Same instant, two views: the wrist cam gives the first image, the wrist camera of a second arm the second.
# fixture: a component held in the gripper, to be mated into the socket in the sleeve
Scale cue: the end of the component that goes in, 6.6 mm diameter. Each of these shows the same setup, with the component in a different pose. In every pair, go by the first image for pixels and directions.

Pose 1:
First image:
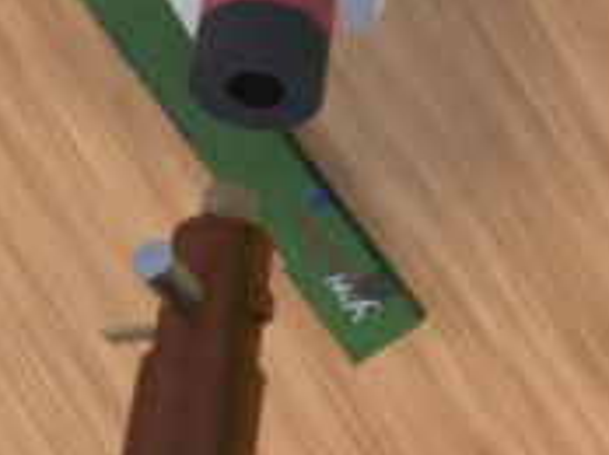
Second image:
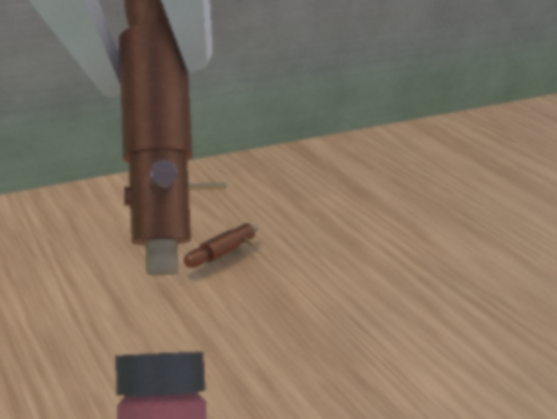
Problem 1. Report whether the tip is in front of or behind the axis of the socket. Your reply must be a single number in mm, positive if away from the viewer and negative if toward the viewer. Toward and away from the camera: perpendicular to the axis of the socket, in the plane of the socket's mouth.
0.9
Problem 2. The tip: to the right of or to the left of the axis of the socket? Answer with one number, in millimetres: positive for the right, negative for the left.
-1.0

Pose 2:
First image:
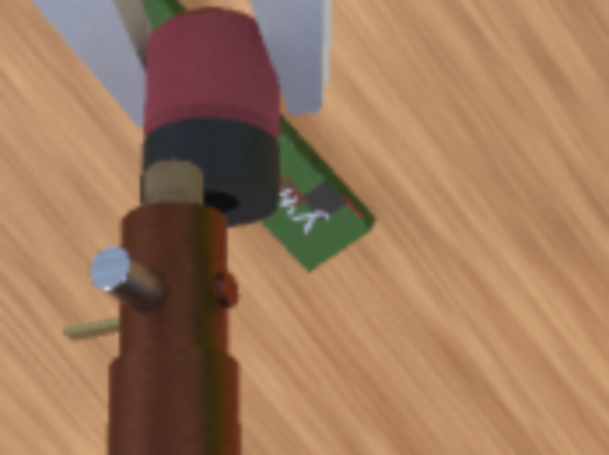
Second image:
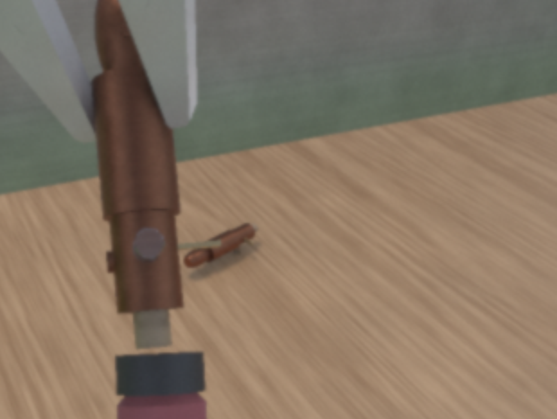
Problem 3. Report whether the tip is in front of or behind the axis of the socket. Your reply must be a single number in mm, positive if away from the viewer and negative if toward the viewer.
-11.8
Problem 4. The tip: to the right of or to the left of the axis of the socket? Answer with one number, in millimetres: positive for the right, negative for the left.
-4.4

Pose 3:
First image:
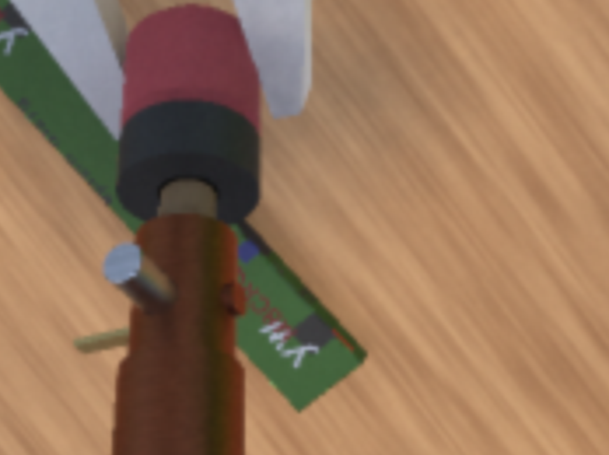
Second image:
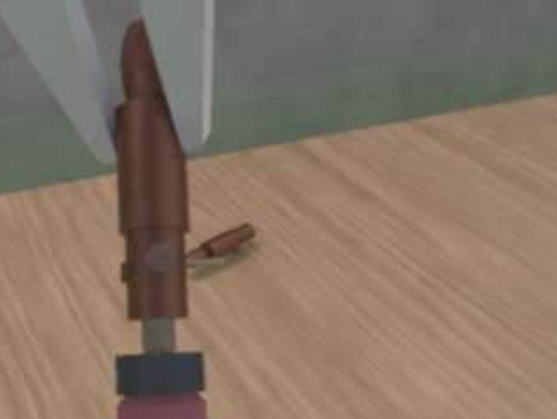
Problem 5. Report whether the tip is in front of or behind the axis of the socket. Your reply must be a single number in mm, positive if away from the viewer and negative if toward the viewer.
0.0
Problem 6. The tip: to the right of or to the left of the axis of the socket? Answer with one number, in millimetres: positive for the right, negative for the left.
0.0

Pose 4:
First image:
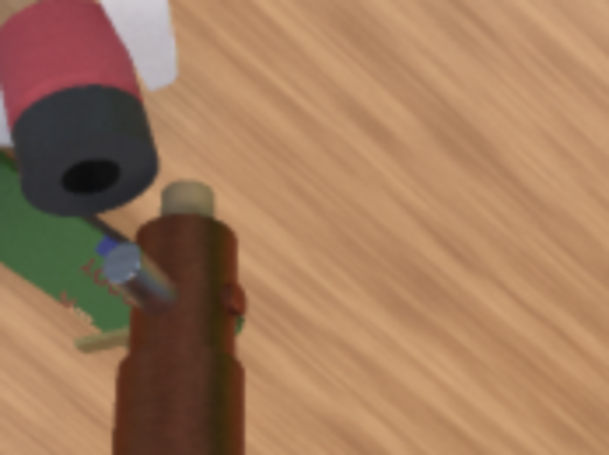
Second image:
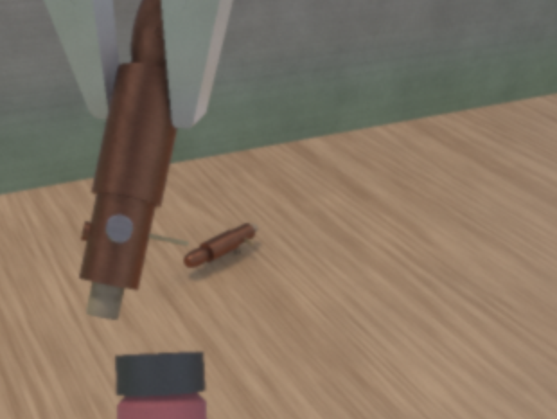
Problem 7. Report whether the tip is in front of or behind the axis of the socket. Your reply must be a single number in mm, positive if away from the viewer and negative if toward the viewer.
-2.4
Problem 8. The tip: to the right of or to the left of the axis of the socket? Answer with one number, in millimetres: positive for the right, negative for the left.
10.9

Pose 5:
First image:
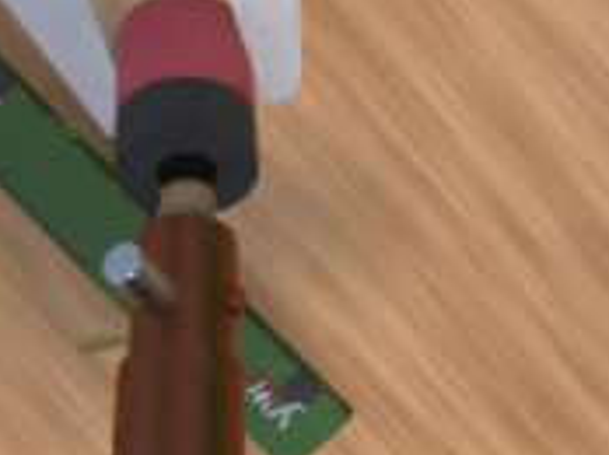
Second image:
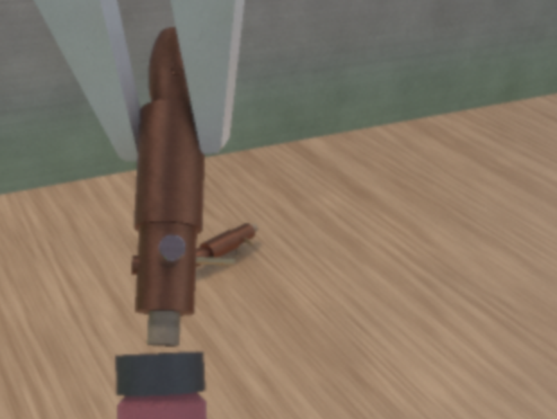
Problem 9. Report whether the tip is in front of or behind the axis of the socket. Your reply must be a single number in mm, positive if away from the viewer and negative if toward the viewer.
2.3
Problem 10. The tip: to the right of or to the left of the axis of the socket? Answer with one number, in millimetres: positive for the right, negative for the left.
0.1
